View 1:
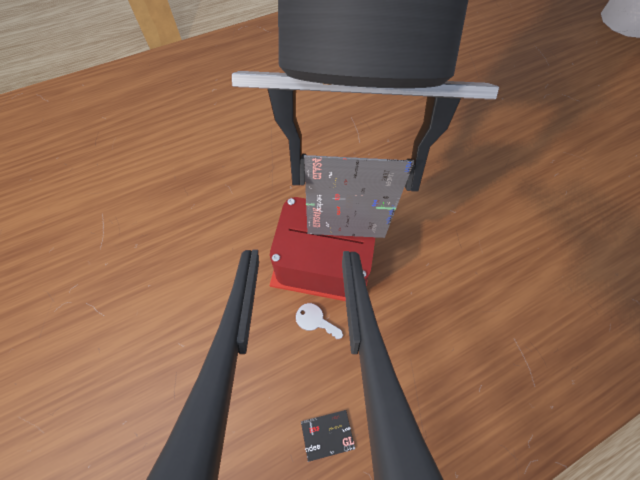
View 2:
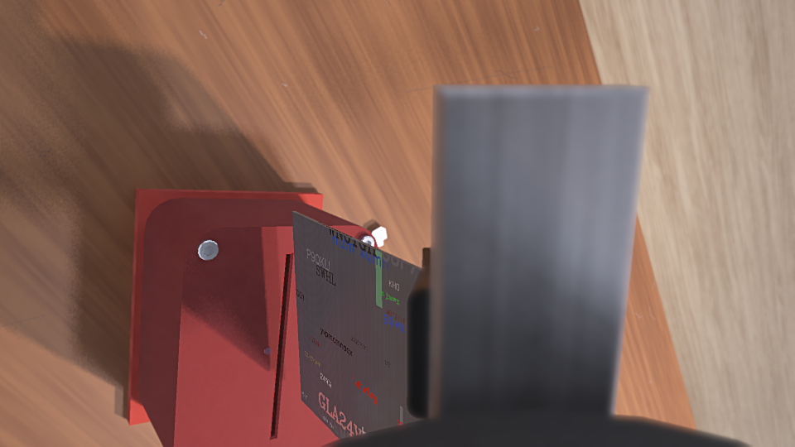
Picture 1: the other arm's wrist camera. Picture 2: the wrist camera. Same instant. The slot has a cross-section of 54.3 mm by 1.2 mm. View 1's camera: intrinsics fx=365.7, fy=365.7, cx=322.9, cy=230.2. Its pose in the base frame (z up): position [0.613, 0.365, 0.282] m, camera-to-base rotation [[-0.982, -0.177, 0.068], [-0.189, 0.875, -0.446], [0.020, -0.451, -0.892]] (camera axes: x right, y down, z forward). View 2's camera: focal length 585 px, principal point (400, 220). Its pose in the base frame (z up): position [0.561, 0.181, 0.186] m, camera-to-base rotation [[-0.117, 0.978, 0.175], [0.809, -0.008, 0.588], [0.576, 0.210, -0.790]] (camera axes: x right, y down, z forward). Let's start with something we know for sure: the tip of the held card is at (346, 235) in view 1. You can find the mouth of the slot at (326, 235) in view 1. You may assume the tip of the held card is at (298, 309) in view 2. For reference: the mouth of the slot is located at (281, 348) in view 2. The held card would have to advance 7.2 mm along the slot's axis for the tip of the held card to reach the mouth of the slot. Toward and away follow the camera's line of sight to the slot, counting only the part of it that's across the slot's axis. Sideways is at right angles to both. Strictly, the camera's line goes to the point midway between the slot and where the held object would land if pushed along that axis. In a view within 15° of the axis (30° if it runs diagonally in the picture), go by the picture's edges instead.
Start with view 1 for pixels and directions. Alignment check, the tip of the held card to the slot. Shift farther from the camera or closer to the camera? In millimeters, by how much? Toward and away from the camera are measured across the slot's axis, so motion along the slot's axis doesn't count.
Farther, 1.4 mm
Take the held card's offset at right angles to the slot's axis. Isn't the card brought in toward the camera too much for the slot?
Yes
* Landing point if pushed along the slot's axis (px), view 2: (286, 300)
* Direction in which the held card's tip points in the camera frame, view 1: [-0.02, 0.45, 0.89]
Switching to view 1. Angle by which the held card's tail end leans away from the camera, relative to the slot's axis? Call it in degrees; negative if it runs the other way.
0.0
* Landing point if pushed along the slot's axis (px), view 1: (345, 239)
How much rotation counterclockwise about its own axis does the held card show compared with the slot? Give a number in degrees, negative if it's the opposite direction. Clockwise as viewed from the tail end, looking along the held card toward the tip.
8.2
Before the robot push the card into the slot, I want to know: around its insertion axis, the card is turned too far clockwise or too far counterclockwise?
Too far counterclockwise
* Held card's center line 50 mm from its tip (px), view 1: (352, 197)
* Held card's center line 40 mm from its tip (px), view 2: (380, 371)
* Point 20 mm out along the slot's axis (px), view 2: (313, 378)
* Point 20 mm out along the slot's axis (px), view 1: (327, 222)
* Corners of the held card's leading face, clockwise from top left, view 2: (291, 216), (295, 215), (303, 394), (300, 395)
